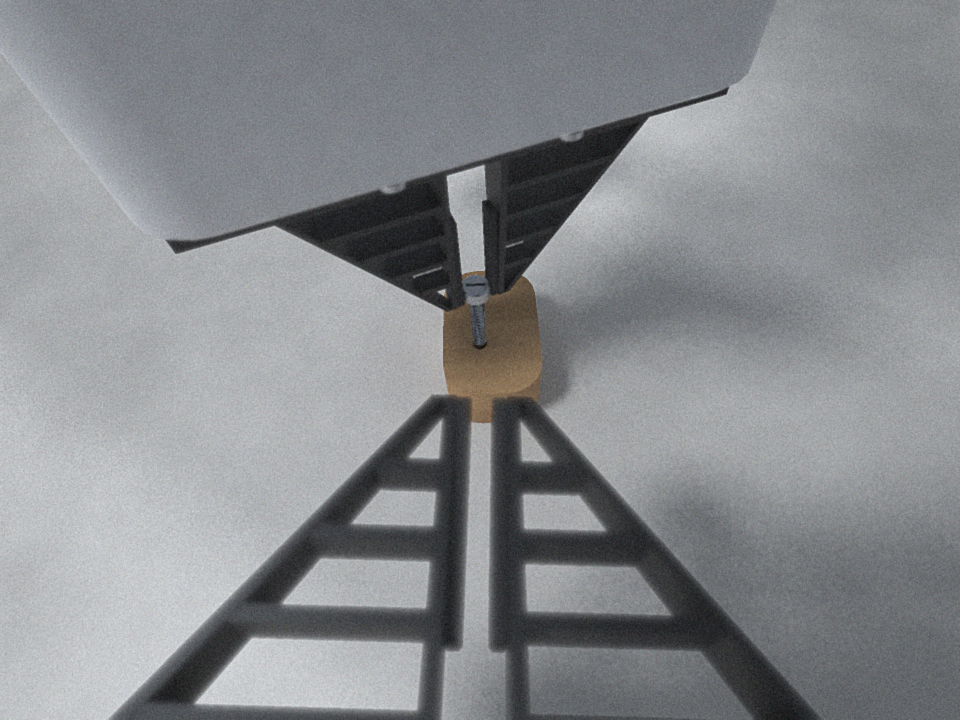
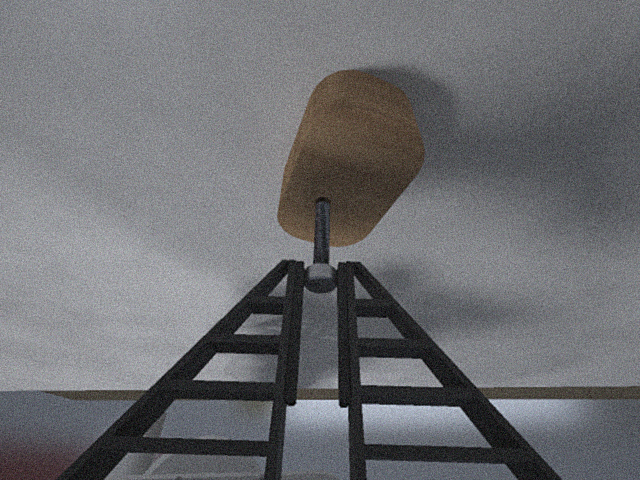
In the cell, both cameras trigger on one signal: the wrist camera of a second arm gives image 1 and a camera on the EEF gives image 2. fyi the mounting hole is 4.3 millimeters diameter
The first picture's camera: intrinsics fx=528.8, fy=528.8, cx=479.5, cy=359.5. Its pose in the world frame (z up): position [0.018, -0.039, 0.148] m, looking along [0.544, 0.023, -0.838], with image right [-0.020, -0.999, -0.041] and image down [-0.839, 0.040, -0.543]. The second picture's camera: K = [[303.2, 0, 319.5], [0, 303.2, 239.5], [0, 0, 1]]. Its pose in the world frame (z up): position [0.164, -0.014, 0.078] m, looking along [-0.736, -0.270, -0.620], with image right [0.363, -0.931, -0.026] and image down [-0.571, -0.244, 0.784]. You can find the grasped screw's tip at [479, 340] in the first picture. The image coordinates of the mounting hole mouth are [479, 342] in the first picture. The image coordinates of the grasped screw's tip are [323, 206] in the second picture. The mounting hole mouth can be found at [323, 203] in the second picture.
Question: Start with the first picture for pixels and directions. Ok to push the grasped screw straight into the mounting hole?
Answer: Yes. It's lined up and straight, so slide it straight in.
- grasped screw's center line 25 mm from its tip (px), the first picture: [475, 284]
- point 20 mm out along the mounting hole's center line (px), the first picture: [476, 299]
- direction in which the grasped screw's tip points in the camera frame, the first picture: [0.04, 0.54, 0.84]
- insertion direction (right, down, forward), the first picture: [0.04, 0.54, 0.84]
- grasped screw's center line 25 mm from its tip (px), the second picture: [320, 286]
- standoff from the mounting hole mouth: 1.1 mm
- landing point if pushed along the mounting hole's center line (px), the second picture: [323, 203]
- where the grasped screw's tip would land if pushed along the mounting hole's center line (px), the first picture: [479, 342]
